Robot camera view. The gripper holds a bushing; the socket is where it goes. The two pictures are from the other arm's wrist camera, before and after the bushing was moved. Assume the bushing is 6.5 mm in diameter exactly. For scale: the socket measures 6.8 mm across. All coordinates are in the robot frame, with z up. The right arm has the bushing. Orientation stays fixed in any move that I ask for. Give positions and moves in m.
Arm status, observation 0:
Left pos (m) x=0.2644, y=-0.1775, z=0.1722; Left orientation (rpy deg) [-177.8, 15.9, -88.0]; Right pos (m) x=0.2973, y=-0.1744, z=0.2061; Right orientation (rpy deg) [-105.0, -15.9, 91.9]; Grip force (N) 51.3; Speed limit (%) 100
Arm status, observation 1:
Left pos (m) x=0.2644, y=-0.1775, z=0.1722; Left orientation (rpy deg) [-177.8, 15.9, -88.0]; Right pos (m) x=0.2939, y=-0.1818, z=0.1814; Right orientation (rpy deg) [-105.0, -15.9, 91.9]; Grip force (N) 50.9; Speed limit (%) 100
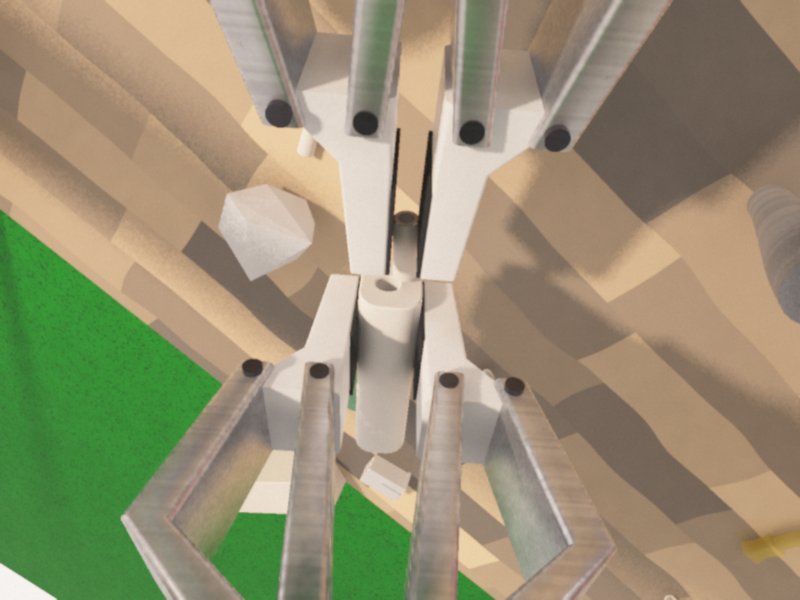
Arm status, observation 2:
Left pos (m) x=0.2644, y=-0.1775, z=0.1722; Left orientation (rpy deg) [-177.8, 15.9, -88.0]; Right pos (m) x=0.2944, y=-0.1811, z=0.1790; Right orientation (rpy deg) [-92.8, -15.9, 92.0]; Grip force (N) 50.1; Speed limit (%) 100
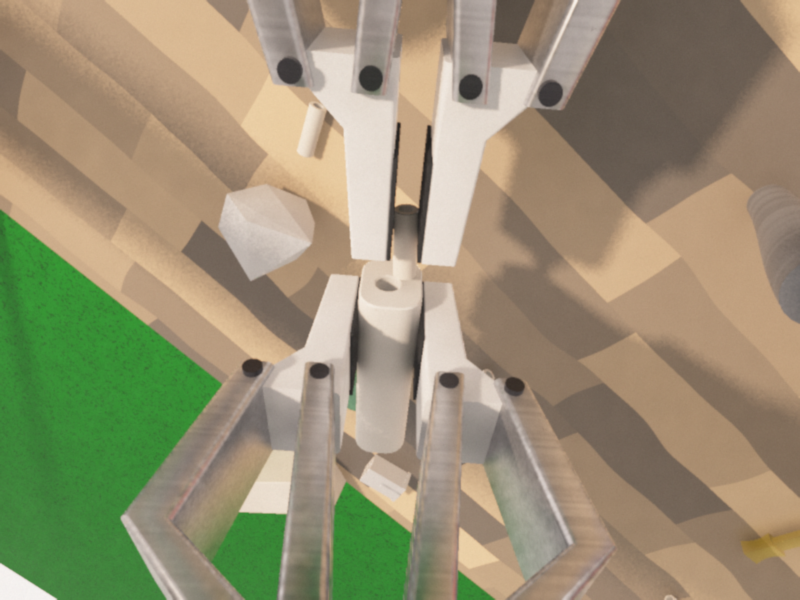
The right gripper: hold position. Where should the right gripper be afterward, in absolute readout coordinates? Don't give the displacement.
x=0.2944, y=-0.1811, z=0.1790

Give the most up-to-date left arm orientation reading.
[-177.8, 15.9, -88.0]
